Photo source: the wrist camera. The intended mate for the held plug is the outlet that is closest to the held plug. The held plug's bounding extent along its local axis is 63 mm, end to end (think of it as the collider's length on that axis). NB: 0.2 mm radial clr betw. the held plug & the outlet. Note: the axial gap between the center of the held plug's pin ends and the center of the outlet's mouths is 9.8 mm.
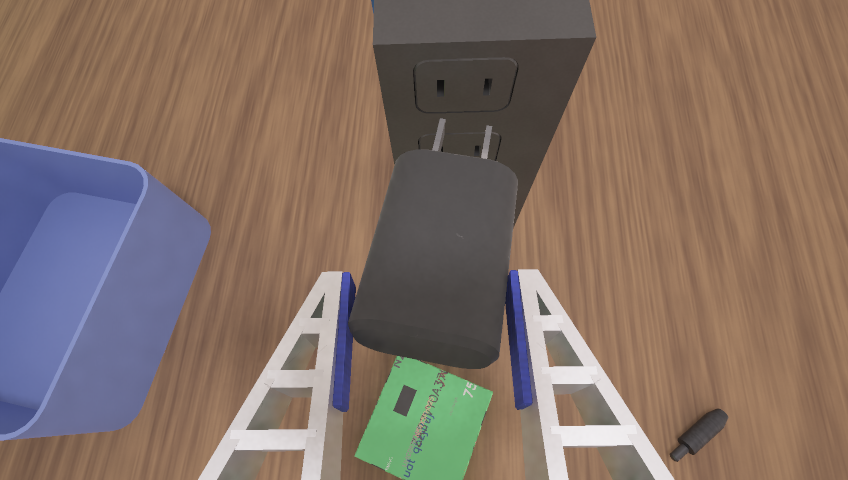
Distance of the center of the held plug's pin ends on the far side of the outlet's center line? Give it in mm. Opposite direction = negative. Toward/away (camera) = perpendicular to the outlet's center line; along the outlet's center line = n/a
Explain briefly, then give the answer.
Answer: Tip at (465, 129), outlet at (464, 87)
Gap along the axis ≈ 9.8 mm
Pushed straight in, it lands at (463, 100)
Its miss has a component of 12.2 px to the far side
Scale that way ≈ 2.35 px/mm
Offset = 12.2 / 2.35 = 5.2 mm
Final answer: 5.2
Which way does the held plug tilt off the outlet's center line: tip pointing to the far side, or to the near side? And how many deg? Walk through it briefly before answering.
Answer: If it were straight, the held plug would be seen about 56° from end-on
It's seen about 45° from end-on
Its tail end leans 56 - 45 = 11° to the near side, so its tip points to the far side
Final answer: 11° to the far side
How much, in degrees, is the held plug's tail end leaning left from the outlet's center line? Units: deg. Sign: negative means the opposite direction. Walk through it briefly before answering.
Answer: Tip at (465, 129)
50 mm back along its center line: (432, 294)
If it were straight, that would be at (475, 309)
The difference has a component of 40.1 px left
At about 4.4 px/mm, that's 40.1 / 4.4 = 9.1 mm
Its tail end leans asin(9.1 / 50) = 10° that way, so its tip points right
Final answer: 10
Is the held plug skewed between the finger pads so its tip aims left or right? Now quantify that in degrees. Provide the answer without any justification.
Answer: 12° right
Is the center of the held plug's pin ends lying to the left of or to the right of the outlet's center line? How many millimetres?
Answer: 0.4 mm left
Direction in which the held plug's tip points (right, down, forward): [0.19, -0.85, 0.50]
